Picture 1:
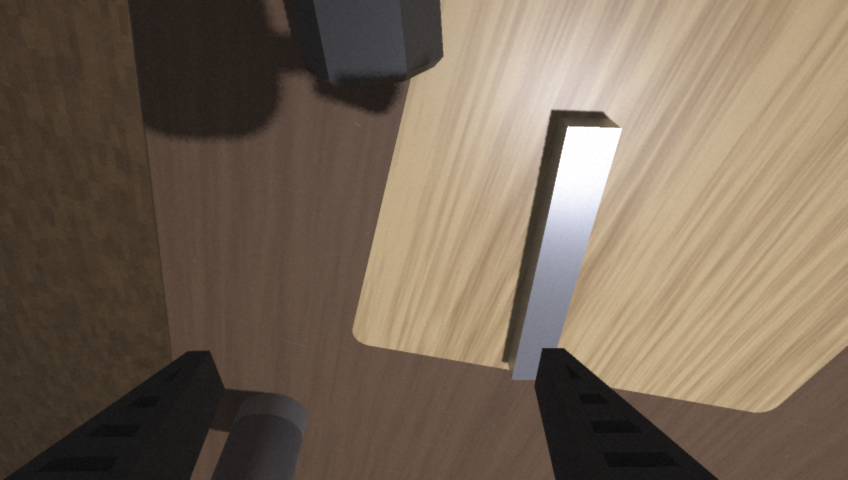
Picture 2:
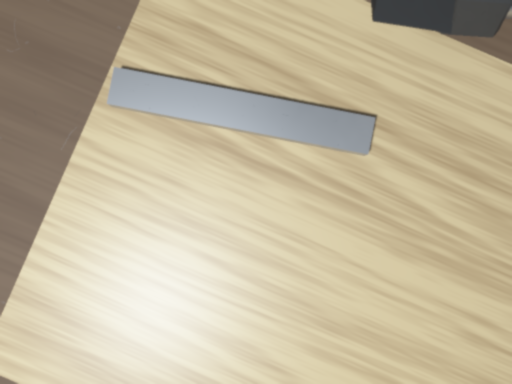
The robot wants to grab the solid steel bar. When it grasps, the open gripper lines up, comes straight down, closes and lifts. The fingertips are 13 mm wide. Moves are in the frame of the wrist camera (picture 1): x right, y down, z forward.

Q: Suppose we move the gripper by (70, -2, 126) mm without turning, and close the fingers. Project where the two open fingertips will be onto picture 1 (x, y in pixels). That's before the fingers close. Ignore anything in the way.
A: (470, 292) and (608, 291)

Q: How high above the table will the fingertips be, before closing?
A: 7 mm

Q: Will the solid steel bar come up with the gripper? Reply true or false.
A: true
